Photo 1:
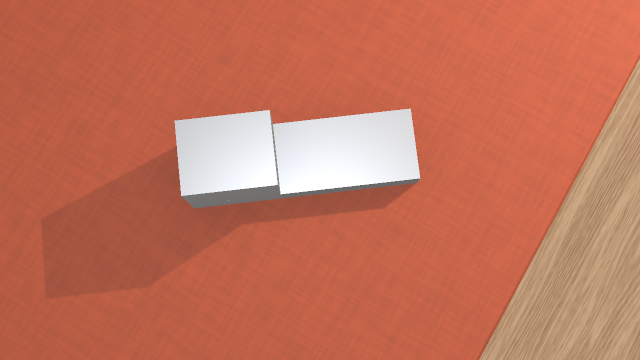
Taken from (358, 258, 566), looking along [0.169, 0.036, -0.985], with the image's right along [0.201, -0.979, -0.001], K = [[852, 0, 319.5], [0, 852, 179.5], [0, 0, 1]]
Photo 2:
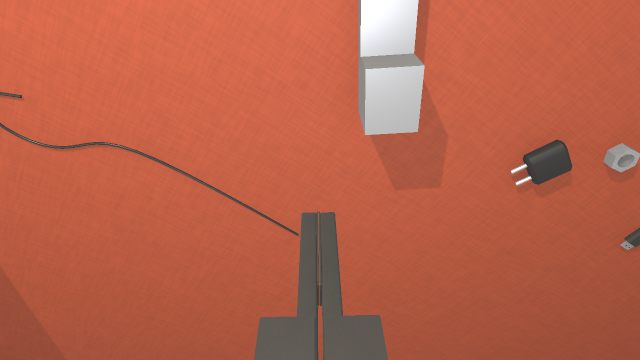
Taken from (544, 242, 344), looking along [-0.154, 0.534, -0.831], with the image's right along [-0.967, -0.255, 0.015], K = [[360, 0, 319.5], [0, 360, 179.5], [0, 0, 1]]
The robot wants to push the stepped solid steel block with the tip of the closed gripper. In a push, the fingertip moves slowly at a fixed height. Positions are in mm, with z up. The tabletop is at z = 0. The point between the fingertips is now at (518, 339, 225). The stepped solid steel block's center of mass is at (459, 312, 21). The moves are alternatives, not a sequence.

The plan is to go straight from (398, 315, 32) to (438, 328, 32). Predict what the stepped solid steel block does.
It slides, and turns clockwise by about 10° (seen from above).

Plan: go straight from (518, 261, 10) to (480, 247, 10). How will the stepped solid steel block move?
It slides, and turns clockwise by about 20° (seen from above).

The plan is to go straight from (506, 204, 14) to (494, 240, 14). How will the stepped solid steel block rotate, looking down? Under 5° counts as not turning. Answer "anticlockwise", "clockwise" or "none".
none

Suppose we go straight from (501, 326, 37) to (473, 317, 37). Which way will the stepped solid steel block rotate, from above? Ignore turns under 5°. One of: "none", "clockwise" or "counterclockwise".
none

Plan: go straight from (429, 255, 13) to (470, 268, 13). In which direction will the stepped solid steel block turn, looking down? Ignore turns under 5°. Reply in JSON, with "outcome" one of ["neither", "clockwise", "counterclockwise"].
{"outcome": "counterclockwise"}

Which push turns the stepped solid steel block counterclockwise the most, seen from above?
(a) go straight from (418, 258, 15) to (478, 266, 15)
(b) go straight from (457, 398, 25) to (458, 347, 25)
(a)

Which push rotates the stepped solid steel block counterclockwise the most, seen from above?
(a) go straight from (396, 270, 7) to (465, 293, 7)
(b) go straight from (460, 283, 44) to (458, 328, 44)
(a)

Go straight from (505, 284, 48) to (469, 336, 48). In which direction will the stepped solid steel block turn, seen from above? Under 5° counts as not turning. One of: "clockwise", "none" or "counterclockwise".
counterclockwise

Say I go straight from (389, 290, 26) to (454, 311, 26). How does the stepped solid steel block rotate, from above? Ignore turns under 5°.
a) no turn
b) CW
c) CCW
a

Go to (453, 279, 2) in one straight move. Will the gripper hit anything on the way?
Yes.

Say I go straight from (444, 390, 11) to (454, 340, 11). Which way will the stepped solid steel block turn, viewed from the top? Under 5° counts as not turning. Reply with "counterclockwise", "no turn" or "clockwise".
no turn

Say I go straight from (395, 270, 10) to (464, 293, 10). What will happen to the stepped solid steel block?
It slides, and turns counterclockwise by about 25° (seen from above).

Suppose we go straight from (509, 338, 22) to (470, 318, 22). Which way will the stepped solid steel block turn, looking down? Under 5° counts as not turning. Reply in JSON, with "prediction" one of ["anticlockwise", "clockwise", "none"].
{"prediction": "none"}

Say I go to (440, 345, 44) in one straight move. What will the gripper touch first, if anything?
The stepped solid steel block
